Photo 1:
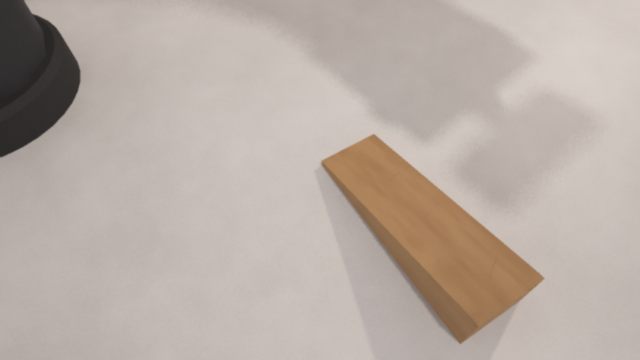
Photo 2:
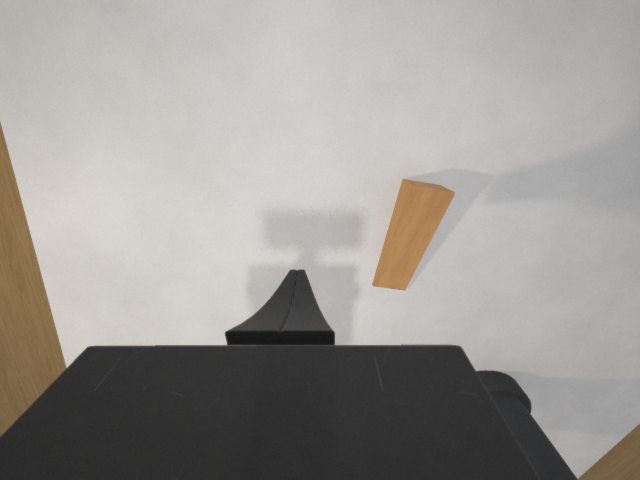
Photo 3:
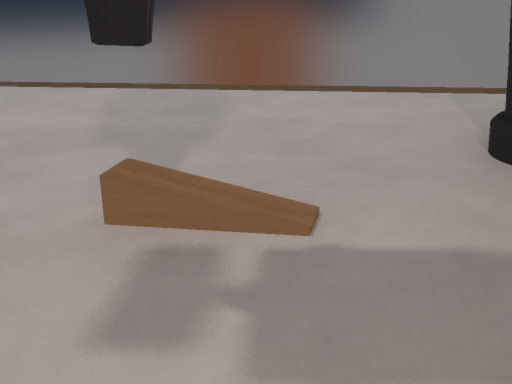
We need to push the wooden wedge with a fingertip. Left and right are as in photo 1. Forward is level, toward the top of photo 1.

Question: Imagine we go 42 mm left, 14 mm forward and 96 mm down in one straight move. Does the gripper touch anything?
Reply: Yes
